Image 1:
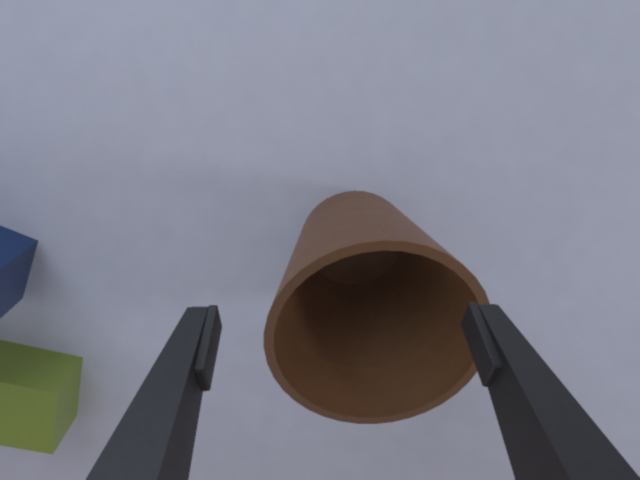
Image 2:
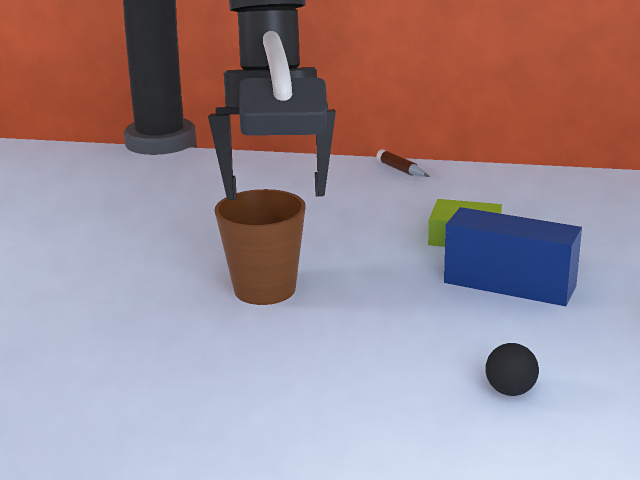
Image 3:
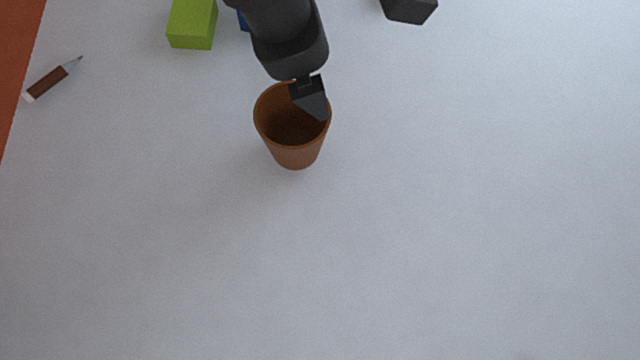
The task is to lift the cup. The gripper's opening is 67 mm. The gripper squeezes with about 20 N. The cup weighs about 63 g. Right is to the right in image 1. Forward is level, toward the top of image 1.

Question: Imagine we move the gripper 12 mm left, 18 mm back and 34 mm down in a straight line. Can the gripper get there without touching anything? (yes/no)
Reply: yes
